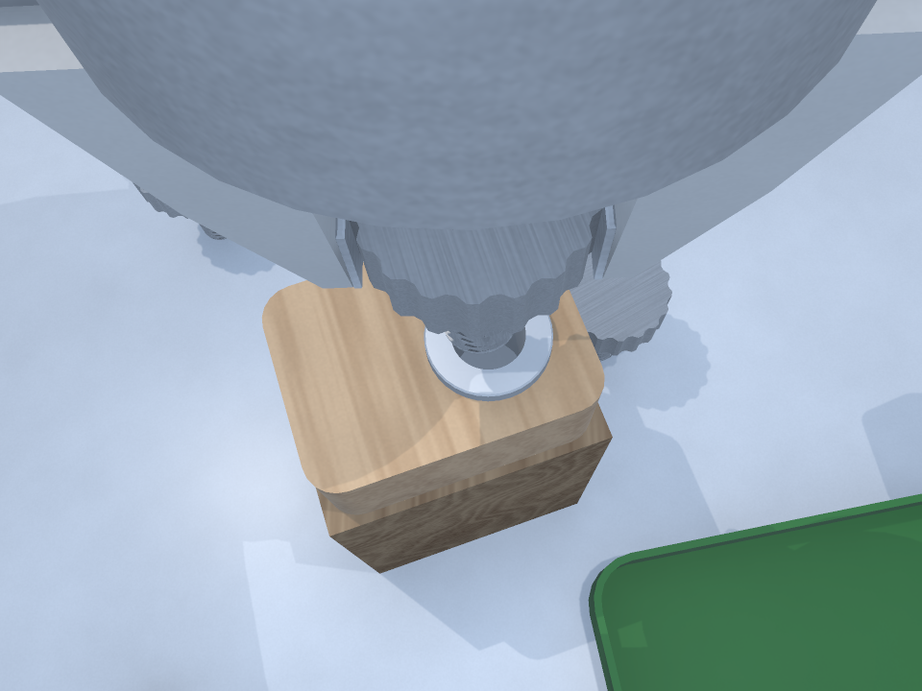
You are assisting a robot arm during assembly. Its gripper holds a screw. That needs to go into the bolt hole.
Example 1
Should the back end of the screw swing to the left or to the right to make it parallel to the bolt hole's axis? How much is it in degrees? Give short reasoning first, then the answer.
Lower end at (479, 320)
30 mm back along its center line: (476, 254)
If it were straight, that would be at (476, 254)
The difference has a component of 0.0 px to the left
At about 5.77 px/mm, that's 0.0 / 5.77 = 0.0 mm
Its back end leans asin(0.0 / 30) = 0° that way
=> 0 degrees

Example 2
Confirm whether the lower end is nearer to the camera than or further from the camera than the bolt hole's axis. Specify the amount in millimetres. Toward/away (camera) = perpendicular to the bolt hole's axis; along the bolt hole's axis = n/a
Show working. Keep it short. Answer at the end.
Lower end at (479, 320), bolt hole at (488, 334)
Gap along the axis ≈ 17.6 mm
Pushed straight in, it lands at (480, 349)
Its miss has a component of 15.4 px nearer to the camera
Scale that way ≈ 4.1 px/mm
Offset = 15.4 / 4.1 = 3.8 mm
=> Nearer, 3.8 mm

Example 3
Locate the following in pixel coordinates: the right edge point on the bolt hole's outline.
(525, 333)

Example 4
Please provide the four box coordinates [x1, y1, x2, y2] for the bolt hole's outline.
[451, 299, 525, 369]

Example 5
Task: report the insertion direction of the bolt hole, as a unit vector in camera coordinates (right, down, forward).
[0.04, 0.35, 0.94]
